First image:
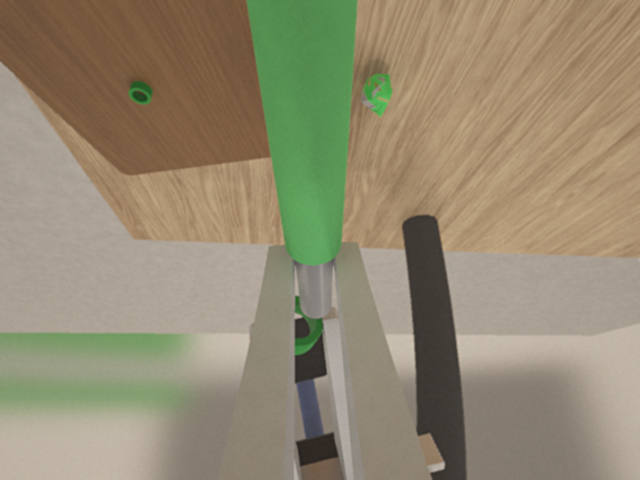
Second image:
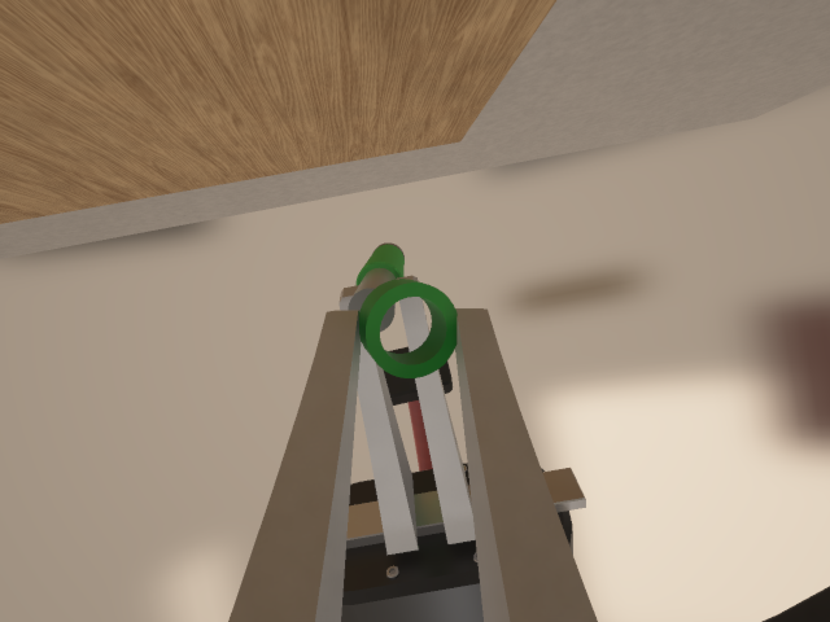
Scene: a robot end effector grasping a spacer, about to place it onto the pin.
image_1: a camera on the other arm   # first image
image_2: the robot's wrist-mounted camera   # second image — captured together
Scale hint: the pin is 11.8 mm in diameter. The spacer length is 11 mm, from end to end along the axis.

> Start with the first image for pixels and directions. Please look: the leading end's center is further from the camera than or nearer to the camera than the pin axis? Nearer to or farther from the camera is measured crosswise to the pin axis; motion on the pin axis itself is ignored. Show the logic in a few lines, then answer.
Leading end at x=297, y=319, pin at x=316, y=303
Gap along the axis ≈ 8.6 mm
Pushed straight on, it lands at x=296, y=310
Its miss has a component of 4.7 px nearer to the camera
Scale that way ≈ 2.49 px/mm
Offset = 4.7 / 2.49 = 1.9 mm
So: Nearer
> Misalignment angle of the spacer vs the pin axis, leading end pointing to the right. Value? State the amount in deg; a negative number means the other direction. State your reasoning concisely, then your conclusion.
Leading end at x=297, y=319
10 mm back along its center line: x=292, y=329
If it were straight, that would be at x=299, y=329
The difference has a component of 6.5 px to the left
At about 2.46 px/mm, that's 6.5 / 2.46 = 2.6 mm
Its back end leans asin(2.6 / 10) = 15° that way, so its leading end points to the right
So: 15
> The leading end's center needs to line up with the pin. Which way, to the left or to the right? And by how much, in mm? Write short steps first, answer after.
Leading end at x=297, y=319, pin at x=316, y=303
Gap along the axis ≈ 8.6 mm
Pushed straight on, it lands at x=296, y=310
Its miss has a component of 20.3 px to the left
Scale that way ≈ 2.71 px/mm
Offset = 20.3 / 2.71 = 7.5 mm
So: Right, 7.5 mm
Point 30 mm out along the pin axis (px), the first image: x=317, y=333
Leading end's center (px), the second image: x=401, y=322
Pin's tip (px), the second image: x=371, y=311
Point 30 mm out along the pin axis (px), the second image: x=360, y=345
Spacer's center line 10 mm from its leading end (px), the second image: x=413, y=330
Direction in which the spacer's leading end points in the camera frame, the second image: [-0.28, -0.15, 0.95]
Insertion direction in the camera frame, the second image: [-0.02, -0.22, 0.98]
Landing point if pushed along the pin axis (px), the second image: x=401, y=314
